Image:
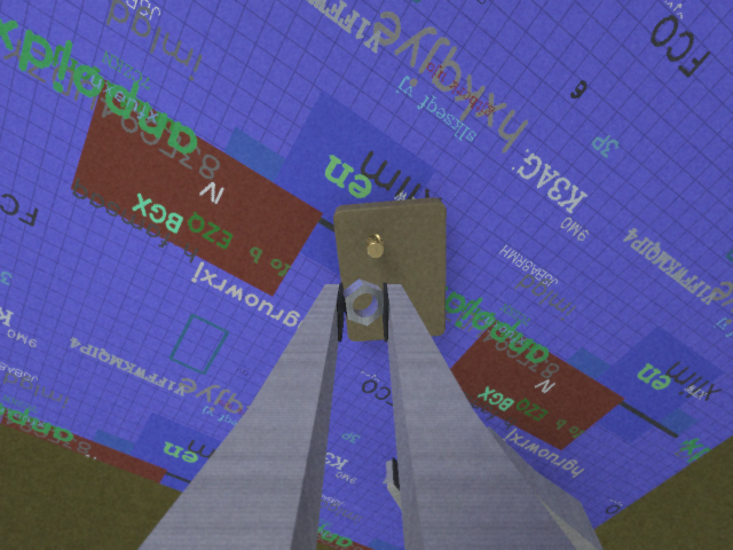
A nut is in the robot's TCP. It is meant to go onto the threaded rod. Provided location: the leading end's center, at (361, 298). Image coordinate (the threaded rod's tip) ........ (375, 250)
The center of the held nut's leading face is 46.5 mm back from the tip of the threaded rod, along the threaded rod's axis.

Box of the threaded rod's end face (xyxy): [367, 243, 383, 258]
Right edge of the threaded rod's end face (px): (383, 250)
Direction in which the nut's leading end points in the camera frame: [-0.23, -0.28, 0.93]
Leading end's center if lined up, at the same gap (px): (378, 298)
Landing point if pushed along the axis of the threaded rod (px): (362, 251)
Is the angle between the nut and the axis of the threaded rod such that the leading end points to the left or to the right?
Left
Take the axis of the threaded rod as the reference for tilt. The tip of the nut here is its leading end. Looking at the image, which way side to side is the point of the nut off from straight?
Left
